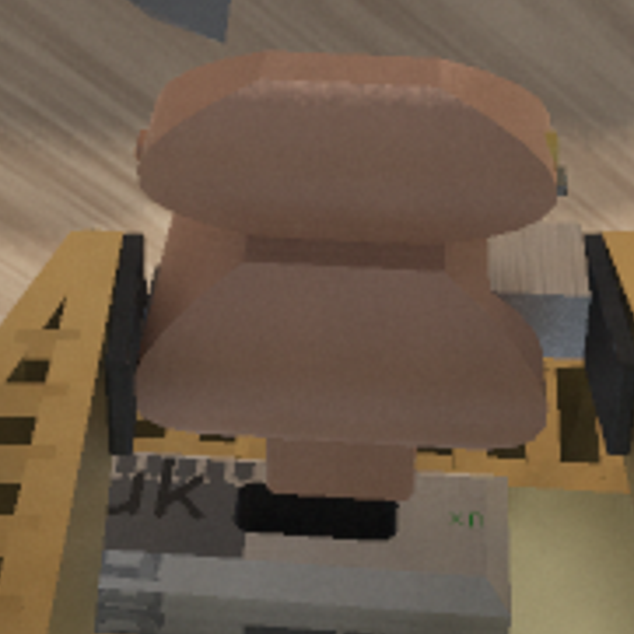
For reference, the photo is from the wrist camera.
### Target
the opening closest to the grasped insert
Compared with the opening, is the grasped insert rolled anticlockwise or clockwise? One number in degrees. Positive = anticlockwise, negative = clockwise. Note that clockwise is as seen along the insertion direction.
0.3

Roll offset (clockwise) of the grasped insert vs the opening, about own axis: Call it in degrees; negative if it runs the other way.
-0.3

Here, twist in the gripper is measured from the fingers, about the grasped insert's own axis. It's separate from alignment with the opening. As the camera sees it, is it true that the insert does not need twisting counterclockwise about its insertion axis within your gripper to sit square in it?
No

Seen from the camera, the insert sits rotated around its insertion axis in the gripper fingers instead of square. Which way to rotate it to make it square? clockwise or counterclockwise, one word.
counterclockwise

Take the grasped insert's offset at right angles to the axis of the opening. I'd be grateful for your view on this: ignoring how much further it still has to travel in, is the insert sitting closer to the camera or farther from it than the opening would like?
closer

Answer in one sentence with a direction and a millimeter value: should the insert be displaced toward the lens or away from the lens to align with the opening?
It should be displaced 1.2 mm away from the lens.

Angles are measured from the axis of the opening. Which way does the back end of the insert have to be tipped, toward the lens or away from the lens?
Toward the lens

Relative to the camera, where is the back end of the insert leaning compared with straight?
Away from the camera
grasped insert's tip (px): (340, 482)
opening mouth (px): (316, 511)
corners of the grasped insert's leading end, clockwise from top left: (272, 463), (410, 471), (410, 501), (268, 493)
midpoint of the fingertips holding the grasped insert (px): (361, 274)
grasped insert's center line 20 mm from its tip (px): (344, 299)
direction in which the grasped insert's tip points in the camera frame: [-0.01, 0.88, 0.48]
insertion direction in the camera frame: [0.00, 0.82, 0.57]
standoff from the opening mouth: 5.6 mm
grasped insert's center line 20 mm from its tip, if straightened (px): (344, 317)
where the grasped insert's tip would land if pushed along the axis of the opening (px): (339, 523)
